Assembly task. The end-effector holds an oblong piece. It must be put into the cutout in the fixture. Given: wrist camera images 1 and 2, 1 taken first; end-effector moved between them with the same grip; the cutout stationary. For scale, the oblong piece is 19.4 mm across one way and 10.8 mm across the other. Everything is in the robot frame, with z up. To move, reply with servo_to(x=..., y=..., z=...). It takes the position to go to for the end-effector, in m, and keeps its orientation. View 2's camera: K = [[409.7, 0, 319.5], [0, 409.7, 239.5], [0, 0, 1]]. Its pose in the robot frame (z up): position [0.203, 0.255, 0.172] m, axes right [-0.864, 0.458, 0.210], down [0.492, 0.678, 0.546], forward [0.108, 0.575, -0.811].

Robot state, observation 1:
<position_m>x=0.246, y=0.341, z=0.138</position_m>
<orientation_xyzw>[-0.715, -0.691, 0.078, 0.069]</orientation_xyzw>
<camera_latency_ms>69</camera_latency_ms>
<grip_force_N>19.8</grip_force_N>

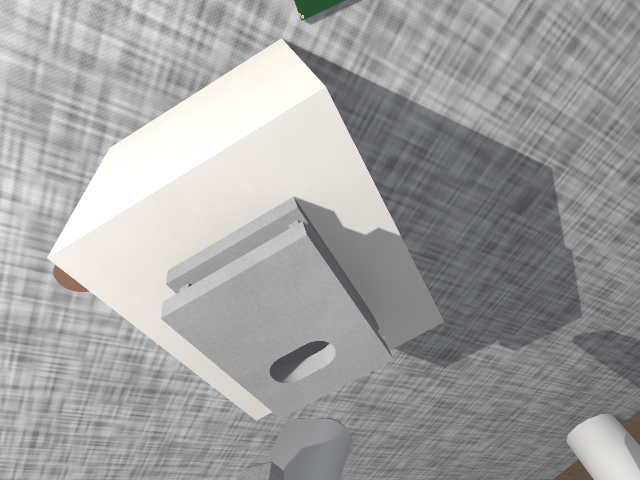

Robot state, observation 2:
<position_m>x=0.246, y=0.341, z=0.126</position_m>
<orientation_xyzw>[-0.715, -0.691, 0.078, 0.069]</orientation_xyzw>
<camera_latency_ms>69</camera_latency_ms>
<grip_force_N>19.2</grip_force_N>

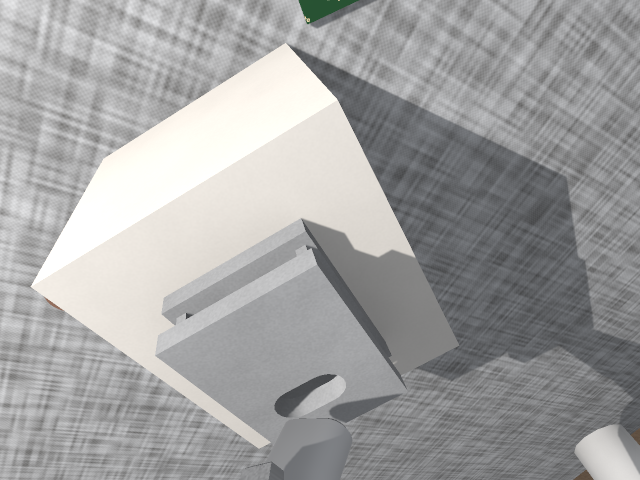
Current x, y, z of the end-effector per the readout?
x=0.246, y=0.341, z=0.126
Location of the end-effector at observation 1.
x=0.246, y=0.341, z=0.138
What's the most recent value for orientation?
[-0.715, -0.691, 0.078, 0.069]
